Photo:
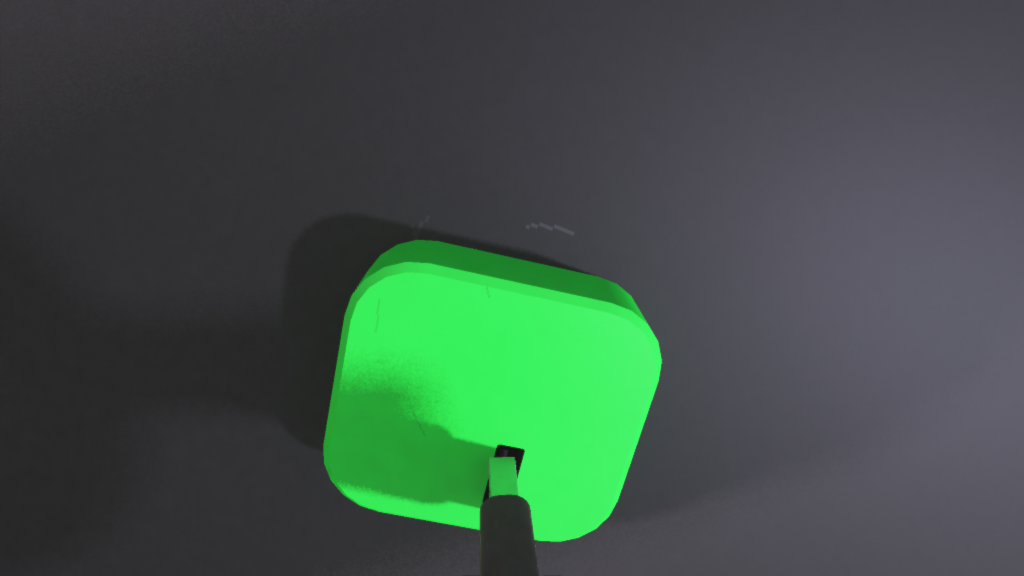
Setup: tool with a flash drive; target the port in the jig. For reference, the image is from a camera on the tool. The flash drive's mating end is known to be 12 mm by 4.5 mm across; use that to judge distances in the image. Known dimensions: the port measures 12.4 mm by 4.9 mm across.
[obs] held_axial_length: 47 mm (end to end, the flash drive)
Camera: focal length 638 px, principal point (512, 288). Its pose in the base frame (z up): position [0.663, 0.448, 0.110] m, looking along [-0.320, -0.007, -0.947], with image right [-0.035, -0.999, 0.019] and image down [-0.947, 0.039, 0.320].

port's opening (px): (503, 476)
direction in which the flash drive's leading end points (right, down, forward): [-0.06, -0.33, 0.94]
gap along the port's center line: 1 mm
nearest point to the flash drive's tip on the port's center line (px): (503, 481)
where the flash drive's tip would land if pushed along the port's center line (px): (501, 481)
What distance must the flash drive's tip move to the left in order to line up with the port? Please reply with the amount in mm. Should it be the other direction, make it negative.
0
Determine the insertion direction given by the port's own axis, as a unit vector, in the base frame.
[0.00, 0.00, -1.00]
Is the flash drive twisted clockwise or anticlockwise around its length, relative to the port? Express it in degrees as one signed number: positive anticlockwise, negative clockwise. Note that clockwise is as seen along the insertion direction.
13.2
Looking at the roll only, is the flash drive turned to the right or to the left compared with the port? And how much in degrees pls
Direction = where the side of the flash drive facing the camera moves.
left, 13.2°
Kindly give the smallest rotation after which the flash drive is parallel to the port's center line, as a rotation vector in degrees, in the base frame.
[-2, 1, 0]
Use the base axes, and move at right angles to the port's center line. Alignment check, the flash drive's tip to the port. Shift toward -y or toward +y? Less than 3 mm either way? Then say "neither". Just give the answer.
neither
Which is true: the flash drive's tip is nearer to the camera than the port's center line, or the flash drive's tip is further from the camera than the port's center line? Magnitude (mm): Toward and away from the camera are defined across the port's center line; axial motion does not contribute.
further, 1 mm
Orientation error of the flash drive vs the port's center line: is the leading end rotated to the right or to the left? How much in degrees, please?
left, 2.2°
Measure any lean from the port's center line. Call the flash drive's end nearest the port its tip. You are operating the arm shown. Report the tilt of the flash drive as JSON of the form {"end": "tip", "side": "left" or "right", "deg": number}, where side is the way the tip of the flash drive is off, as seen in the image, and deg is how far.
{"end": "tip", "side": "left", "deg": 2.2}
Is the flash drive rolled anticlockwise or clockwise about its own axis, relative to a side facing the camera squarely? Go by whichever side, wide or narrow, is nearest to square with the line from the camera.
clockwise
